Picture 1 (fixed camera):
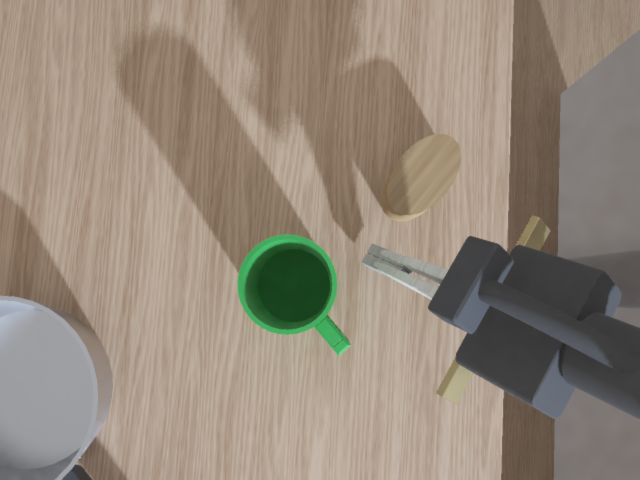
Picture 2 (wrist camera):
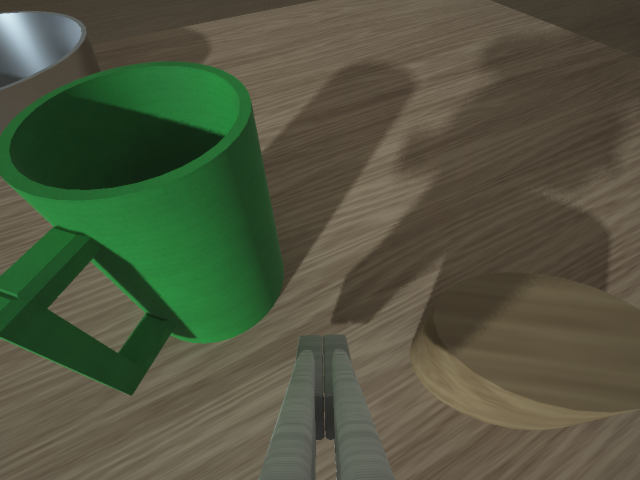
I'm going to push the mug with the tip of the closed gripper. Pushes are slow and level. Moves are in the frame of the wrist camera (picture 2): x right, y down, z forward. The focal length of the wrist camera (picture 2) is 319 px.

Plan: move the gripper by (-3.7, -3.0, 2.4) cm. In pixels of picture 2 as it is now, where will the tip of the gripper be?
(245, 270)

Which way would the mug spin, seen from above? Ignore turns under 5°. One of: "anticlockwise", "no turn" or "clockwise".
anticlockwise
